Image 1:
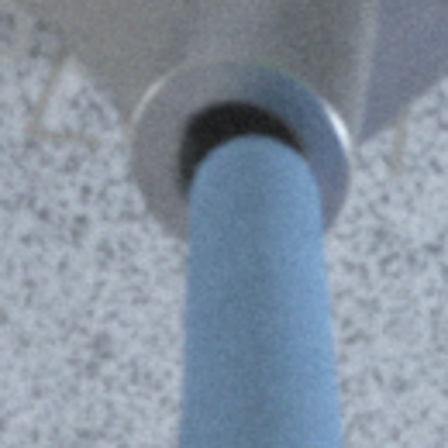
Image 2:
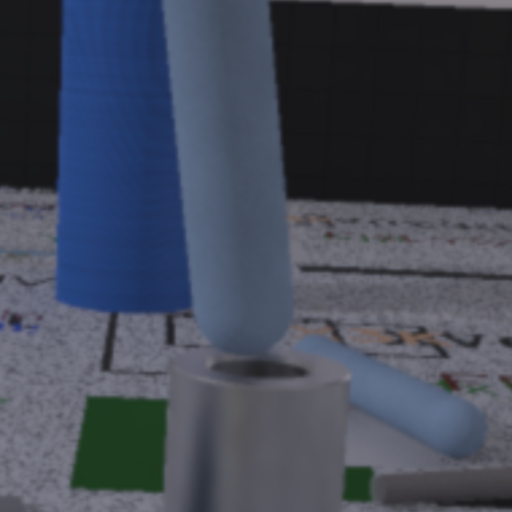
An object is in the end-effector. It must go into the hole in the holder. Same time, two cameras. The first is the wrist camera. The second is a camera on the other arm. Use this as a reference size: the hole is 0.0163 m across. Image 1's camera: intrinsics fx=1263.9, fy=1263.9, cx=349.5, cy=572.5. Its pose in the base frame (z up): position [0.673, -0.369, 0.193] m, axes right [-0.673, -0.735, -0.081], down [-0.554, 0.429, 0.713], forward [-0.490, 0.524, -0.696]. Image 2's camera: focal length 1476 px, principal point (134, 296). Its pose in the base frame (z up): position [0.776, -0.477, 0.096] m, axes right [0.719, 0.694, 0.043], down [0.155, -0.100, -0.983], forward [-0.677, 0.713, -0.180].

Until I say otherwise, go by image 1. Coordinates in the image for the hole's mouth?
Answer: (239, 168)

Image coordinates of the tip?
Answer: (253, 172)

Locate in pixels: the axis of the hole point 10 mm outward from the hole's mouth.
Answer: (228, 208)

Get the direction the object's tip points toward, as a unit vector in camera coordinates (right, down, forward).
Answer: [-0.07, -0.72, 0.69]

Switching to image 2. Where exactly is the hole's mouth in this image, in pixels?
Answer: (260, 365)

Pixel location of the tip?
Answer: (248, 353)

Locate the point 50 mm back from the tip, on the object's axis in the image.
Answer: (218, 37)

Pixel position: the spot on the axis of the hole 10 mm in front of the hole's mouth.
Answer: (264, 303)

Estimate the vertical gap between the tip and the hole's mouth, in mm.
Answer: 1.9 mm

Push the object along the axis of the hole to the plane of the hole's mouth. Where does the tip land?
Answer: (247, 365)

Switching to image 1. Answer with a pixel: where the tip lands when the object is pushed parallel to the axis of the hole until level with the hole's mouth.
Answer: (255, 165)

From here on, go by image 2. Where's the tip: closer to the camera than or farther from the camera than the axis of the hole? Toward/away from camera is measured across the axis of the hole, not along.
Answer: closer

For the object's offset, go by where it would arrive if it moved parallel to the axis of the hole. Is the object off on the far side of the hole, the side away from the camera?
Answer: No

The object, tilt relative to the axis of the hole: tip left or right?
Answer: right

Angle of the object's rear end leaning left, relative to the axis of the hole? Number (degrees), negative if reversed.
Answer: 8

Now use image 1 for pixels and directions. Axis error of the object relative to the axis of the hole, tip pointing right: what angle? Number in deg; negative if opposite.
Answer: -8
